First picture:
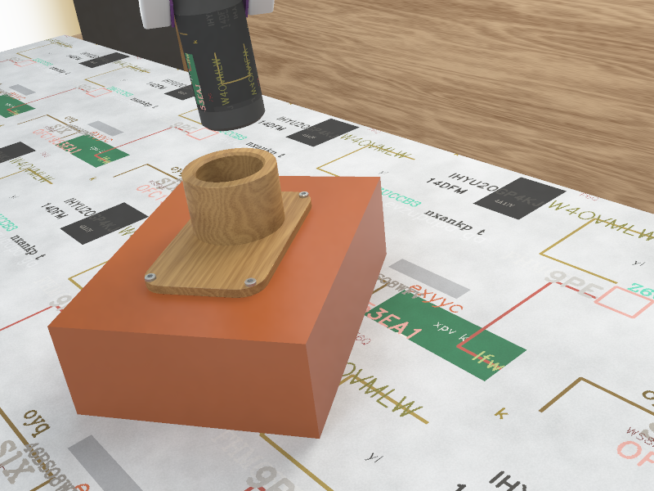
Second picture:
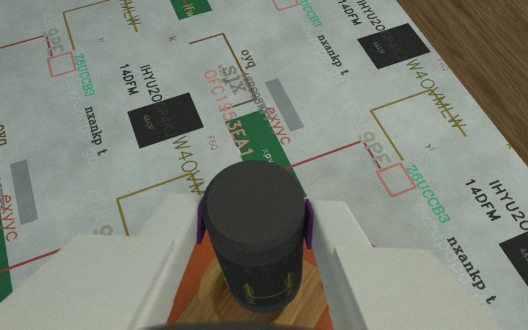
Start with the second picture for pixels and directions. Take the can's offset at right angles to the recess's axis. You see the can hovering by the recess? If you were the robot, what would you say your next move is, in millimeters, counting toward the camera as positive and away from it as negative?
-1.1 mm

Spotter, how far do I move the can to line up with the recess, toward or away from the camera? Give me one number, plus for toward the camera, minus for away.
-1.1 mm

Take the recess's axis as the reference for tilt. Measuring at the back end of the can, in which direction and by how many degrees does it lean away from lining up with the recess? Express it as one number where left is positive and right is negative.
+3°

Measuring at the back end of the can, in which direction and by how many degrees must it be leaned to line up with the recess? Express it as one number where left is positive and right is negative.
-3°

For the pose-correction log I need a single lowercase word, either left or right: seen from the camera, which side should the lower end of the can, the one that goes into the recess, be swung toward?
left

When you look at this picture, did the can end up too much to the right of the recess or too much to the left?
right

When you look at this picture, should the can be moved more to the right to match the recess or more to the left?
left
